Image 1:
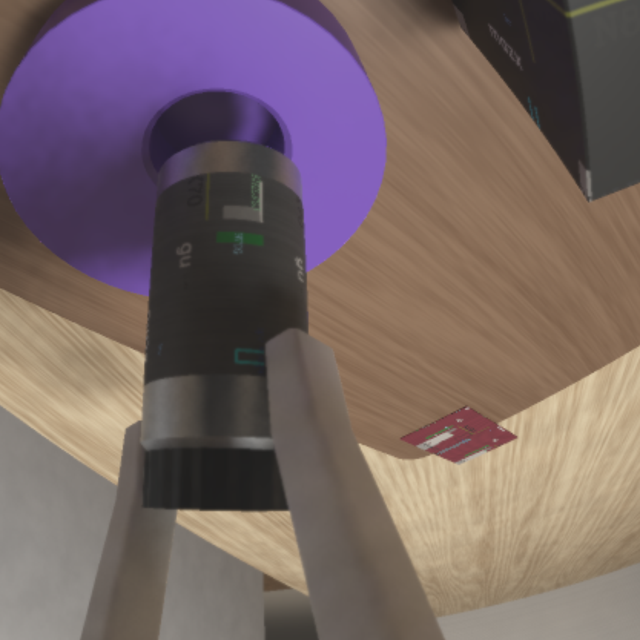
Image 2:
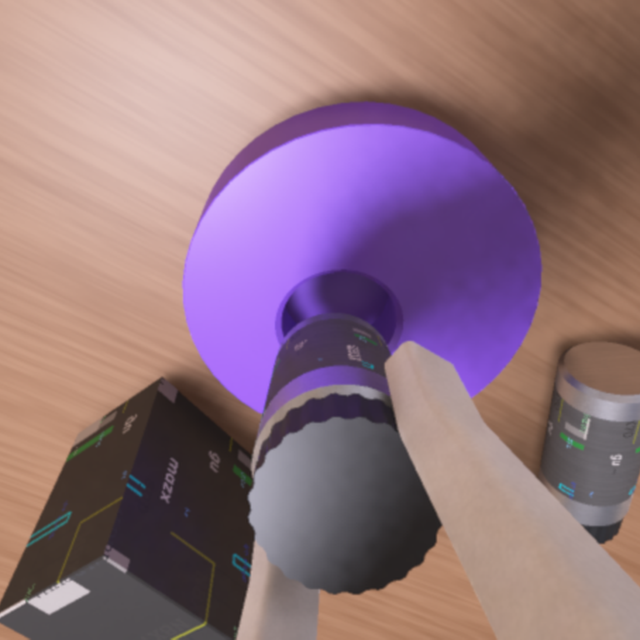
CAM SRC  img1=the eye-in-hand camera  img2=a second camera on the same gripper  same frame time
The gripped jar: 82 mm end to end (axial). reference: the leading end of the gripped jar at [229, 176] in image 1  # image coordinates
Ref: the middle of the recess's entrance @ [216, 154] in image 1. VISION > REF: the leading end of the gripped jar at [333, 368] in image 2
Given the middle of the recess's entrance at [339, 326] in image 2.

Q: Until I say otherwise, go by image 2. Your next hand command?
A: Swing the gripped jar's tail end 20° farther from the camera, pivoting on its leading end. Move the gripped jar 3.2 mm right and 4.6 mm closer to the camera. Then push it straight in.
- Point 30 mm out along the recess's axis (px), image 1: [216, 224]
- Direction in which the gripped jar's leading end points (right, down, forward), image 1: [0.02, -0.93, 0.37]
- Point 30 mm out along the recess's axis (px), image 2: [345, 382]
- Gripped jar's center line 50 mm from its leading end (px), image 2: [339, 434]
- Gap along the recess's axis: 16.6 mm
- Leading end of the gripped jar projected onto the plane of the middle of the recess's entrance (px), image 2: [330, 338]
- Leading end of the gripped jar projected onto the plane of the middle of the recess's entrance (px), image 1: [228, 141]
